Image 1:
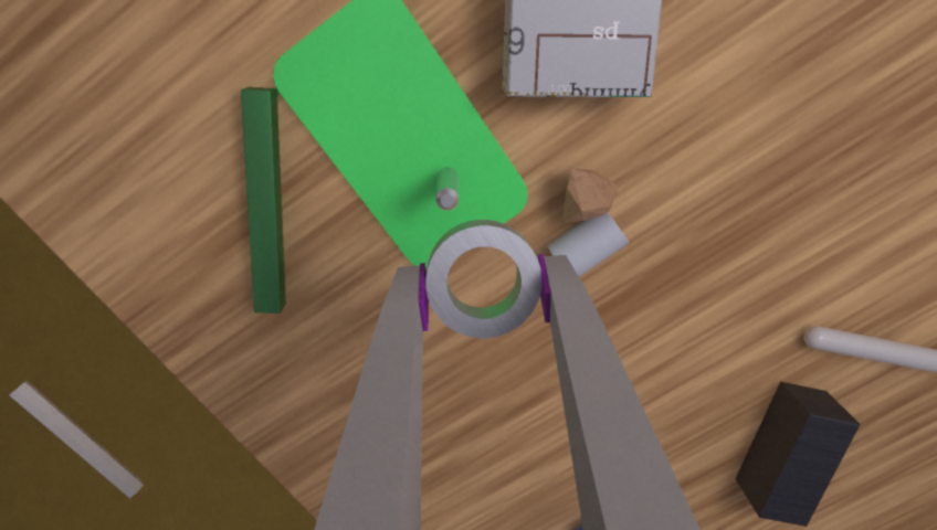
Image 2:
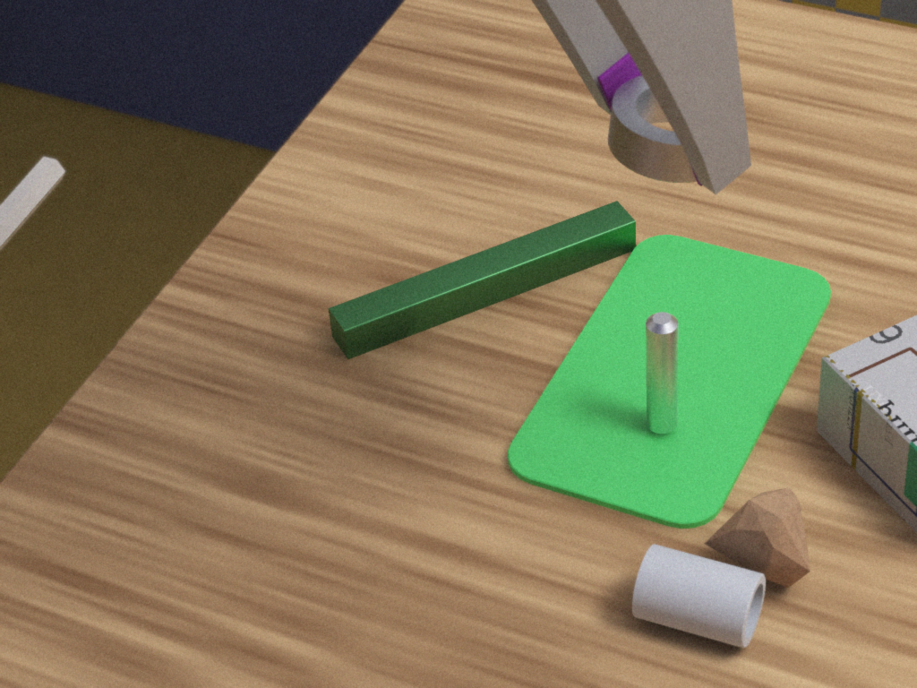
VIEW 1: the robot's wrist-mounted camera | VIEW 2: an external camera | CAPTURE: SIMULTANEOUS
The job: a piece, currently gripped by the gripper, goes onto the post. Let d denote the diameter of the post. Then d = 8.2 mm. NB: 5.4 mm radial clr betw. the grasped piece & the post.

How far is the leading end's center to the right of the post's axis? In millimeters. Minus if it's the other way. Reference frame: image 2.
+2

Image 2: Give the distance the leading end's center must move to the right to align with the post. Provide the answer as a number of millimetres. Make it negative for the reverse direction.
-2

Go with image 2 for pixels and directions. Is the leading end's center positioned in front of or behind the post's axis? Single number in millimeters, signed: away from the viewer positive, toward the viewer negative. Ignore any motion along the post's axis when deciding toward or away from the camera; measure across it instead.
-10

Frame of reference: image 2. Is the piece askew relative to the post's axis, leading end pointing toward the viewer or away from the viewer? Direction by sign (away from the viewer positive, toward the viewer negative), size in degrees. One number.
-3.3

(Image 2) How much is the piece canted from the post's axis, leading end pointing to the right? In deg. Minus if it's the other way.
-6.8

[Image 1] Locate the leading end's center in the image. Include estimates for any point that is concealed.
(481, 273)

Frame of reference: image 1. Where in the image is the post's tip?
(447, 200)

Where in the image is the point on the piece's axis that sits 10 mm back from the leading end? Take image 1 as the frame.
(484, 282)

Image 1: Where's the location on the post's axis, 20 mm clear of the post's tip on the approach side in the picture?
(447, 216)

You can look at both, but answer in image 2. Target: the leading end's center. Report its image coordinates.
(671, 145)

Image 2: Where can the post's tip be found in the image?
(661, 318)

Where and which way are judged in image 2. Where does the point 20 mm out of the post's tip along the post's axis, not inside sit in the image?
(661, 258)

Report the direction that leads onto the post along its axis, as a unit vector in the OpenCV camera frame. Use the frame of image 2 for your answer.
[0.07, 0.73, 0.68]

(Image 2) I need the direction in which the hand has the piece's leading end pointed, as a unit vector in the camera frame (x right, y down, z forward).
[-0.06, 0.76, 0.65]

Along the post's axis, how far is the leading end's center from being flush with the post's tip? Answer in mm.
62 mm

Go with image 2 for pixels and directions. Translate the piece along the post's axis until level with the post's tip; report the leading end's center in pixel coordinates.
(671, 344)

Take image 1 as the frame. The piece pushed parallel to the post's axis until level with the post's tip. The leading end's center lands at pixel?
(473, 210)
